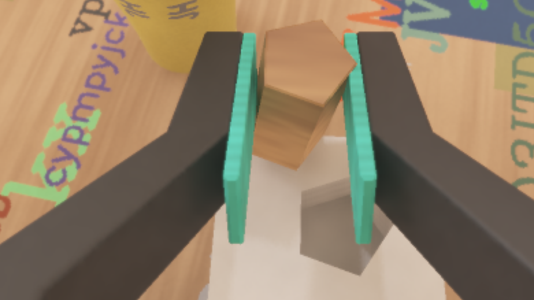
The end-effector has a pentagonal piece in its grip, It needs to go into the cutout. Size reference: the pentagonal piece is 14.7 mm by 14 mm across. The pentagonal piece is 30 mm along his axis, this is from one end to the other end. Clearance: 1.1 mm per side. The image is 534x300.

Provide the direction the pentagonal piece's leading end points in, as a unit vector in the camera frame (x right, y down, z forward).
[-0.14, 0.54, 0.83]

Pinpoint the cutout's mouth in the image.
[342, 222]

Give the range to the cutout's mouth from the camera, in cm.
11.9 cm

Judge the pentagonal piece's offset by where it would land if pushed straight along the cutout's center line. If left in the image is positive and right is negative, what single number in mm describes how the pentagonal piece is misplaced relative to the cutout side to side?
+11 mm

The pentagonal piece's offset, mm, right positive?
-11 mm

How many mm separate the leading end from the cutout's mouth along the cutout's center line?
Hard to tell when looking along the axis: about 0 to 6 mm. A look from the side would settle it.

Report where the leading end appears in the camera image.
[283, 132]

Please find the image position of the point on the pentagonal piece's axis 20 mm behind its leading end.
[298, 87]

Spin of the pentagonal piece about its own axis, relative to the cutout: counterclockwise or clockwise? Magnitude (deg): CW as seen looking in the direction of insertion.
1° counterclockwise

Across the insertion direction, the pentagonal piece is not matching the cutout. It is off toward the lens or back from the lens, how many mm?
Back from the lens, 16 mm.

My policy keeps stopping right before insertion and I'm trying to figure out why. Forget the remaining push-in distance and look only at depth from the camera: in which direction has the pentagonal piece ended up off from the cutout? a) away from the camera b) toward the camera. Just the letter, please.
a

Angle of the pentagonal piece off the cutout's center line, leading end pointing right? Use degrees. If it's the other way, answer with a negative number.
-8

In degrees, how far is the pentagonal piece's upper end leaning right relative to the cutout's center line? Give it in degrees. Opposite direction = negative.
8
